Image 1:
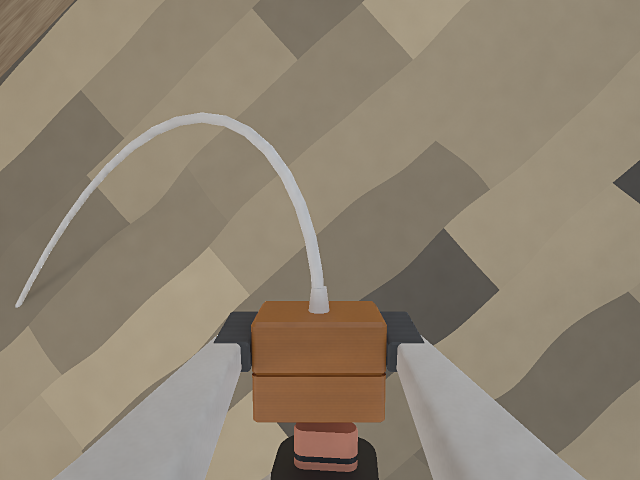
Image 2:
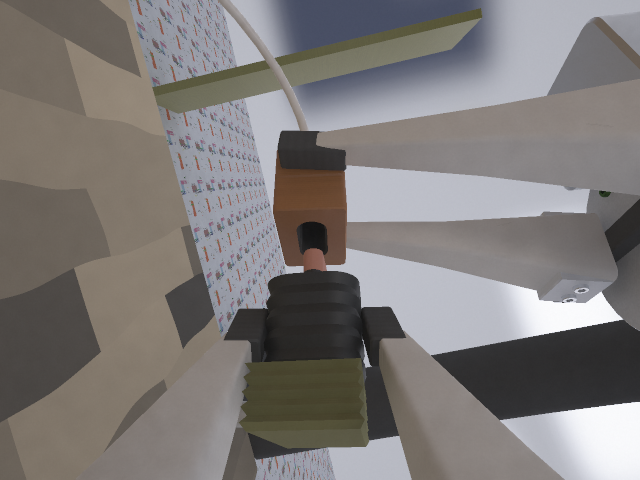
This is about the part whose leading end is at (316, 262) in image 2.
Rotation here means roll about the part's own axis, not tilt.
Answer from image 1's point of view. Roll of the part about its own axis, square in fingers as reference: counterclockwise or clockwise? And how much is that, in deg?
8 degrees clockwise

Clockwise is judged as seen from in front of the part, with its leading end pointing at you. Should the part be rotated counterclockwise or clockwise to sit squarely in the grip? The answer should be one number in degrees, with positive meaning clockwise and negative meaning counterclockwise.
-8

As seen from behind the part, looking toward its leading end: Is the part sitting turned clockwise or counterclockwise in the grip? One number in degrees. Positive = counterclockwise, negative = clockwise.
8

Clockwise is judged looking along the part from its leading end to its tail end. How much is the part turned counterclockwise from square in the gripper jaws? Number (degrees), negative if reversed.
-8
